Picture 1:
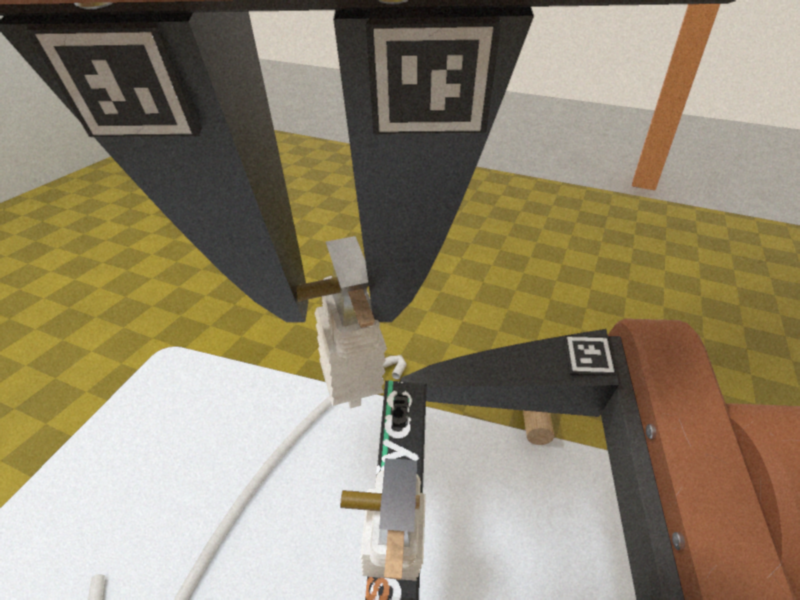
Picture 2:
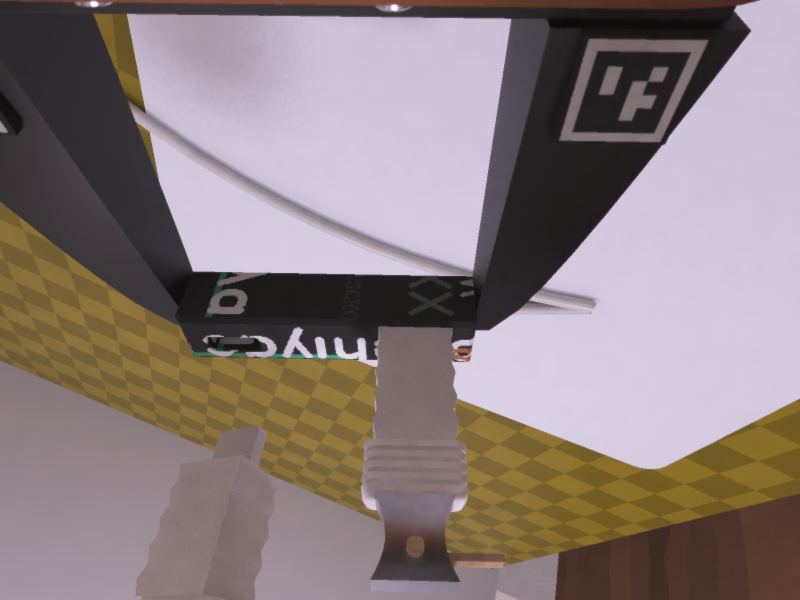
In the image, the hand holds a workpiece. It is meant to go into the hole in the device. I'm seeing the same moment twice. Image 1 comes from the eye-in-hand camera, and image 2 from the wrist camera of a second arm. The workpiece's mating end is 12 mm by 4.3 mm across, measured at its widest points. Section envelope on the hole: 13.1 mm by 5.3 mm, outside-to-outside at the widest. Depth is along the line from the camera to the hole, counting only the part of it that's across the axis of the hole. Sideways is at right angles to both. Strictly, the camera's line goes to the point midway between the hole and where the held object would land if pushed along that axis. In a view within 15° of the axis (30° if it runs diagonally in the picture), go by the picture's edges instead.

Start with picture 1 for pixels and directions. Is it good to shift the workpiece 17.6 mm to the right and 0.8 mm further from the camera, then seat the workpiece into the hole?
No. Swing the workpiece's back end 2 degrees nearer to the camera, pivoting on its tip. Roll it 22 degrees clockwise, as seen from its back end. Then make that move, and push it straight in.

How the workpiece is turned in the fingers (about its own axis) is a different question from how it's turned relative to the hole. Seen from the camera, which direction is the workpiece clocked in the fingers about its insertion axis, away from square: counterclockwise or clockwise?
counterclockwise

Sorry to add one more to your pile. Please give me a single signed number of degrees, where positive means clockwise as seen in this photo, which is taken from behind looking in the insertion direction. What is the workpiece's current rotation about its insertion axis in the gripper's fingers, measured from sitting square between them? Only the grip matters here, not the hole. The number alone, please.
-19
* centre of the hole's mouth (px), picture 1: (400, 410)
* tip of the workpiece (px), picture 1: (351, 392)
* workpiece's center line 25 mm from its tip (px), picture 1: (350, 352)
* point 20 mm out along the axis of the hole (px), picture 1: (403, 384)
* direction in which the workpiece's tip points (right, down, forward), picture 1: [-0.06, 0.64, 0.77]
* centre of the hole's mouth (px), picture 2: (234, 344)
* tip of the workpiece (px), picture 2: (243, 432)
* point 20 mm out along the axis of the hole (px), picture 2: (213, 414)
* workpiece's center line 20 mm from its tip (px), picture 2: (220, 510)
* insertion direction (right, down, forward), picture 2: [0.02, -0.73, 0.68]
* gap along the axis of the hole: 15.2 mm
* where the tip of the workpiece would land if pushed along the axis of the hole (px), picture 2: (256, 382)
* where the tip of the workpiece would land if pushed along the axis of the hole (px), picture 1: (352, 411)

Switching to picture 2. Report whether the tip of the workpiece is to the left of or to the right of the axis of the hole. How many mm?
right, 8.0 mm
